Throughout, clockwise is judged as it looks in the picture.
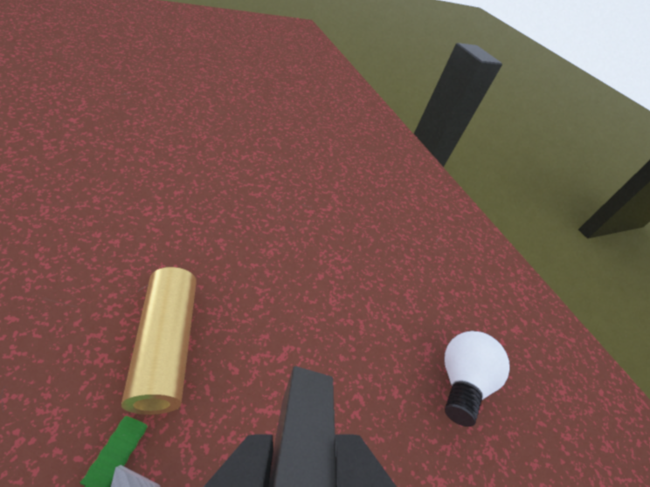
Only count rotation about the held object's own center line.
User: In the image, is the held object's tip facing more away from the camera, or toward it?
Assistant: away
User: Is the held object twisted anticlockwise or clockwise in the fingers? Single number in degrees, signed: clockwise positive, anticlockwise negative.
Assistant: 17.0
